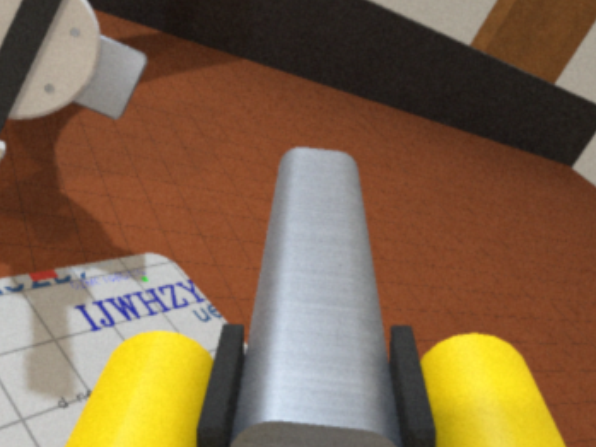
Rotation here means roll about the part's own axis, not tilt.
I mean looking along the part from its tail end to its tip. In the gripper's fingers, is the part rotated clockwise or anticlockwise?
clockwise

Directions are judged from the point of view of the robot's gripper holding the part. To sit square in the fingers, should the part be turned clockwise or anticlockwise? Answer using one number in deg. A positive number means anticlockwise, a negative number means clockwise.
6

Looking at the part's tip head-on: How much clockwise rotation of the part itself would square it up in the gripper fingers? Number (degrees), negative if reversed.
6
